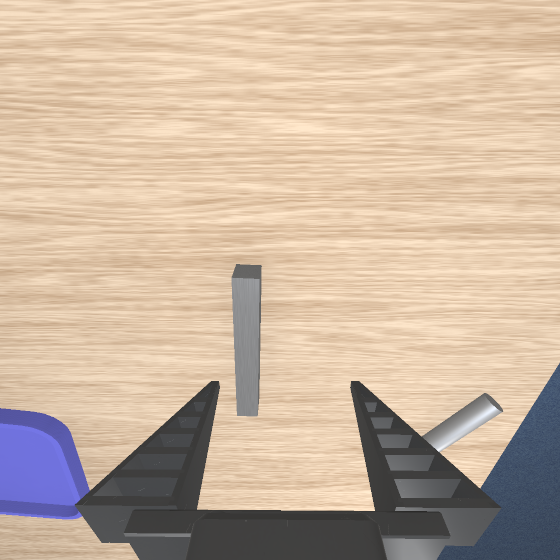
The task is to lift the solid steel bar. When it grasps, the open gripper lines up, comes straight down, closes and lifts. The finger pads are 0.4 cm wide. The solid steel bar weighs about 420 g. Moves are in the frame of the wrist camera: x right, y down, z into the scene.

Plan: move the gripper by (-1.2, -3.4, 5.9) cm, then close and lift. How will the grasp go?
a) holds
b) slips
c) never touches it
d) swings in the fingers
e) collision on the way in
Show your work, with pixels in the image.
Open fingertips: (219, 302) and (310, 301)
Their height above the table: 2.3 cm
Way in: clear.
Between the pads: nothing. They close 0.2 cm short of it.
Answer: c

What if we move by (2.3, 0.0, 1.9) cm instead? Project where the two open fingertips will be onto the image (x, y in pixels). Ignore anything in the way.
(271, 370) and (385, 370)

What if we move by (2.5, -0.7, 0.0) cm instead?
(273, 370) and (405, 370)

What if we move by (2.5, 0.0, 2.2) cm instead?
(274, 368) and (386, 368)

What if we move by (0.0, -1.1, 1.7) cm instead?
(226, 351) and (342, 351)

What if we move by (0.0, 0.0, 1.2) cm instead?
(224, 375) and (344, 375)

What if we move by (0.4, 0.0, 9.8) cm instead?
(250, 339) and (325, 339)

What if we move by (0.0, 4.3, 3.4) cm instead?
(232, 436) and (335, 436)

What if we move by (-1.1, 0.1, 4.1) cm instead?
(216, 361) and (316, 361)
